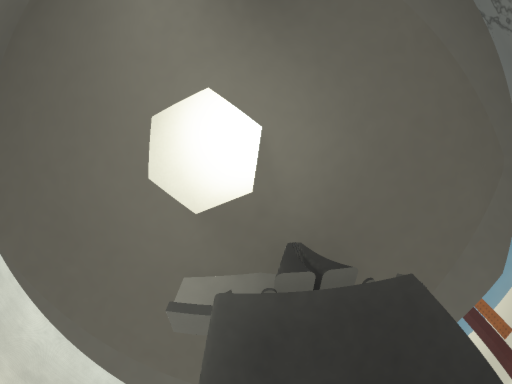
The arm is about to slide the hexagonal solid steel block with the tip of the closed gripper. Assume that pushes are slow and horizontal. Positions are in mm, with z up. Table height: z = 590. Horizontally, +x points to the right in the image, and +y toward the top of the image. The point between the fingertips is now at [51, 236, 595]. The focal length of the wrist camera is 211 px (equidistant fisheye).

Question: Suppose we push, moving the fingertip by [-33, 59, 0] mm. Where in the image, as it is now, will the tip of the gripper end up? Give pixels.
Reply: [227, 142]

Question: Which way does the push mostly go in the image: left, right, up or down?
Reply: up

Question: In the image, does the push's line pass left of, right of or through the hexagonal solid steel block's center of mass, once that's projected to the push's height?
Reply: Right of it

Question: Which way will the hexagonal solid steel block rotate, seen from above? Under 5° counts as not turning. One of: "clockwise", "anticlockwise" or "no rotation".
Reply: anticlockwise

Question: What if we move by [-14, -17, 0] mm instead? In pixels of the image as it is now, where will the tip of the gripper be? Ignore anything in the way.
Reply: [266, 279]

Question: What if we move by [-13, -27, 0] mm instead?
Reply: [268, 292]

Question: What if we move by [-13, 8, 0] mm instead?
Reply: [269, 243]
